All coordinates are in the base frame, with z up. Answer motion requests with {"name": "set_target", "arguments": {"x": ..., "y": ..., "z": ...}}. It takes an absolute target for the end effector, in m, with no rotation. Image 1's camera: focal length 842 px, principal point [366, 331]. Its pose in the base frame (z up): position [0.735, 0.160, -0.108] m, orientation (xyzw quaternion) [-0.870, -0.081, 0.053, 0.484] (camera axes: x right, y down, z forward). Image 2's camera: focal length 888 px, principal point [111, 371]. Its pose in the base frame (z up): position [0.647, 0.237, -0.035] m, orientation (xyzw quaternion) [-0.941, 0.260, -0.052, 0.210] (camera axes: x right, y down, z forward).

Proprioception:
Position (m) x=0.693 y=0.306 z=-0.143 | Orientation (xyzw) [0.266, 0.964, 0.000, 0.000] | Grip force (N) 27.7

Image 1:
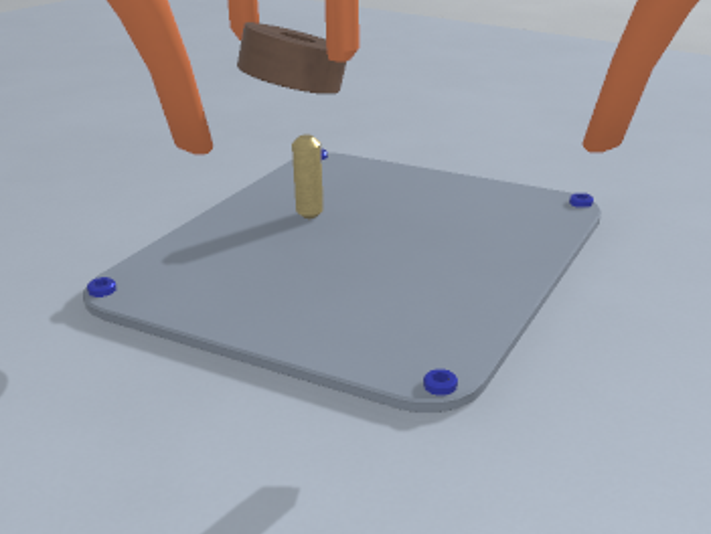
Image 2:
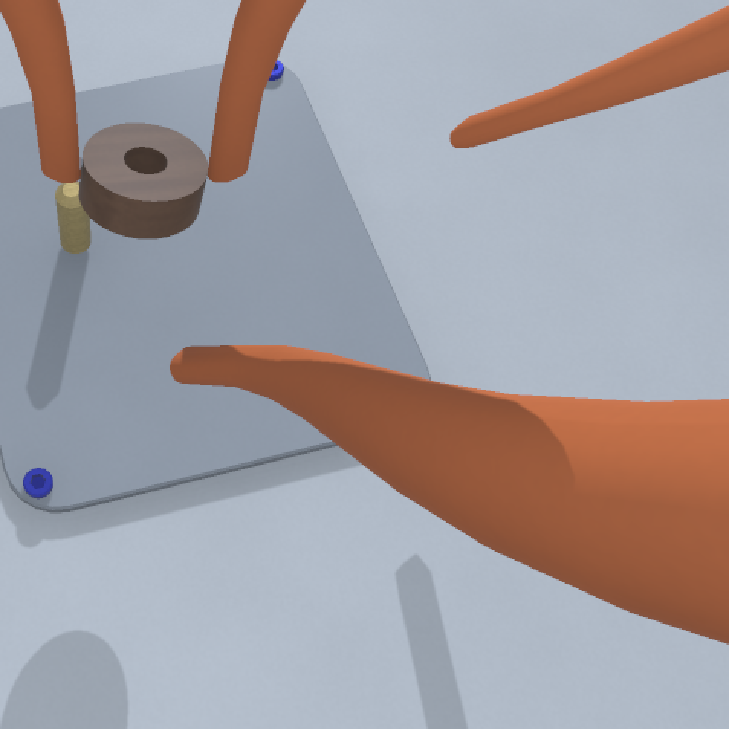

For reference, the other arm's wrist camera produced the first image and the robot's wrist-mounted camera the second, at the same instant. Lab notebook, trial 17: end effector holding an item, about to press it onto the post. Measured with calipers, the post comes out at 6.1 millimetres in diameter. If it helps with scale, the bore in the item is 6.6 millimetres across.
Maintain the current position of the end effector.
{"name": "set_target", "arguments": {"x": 0.693, "y": 0.306, "z": -0.143}}

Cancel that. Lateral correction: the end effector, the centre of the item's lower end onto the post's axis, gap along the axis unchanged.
{"name": "set_target", "arguments": {"x": 0.690, "y": 0.325, "z": -0.143}}
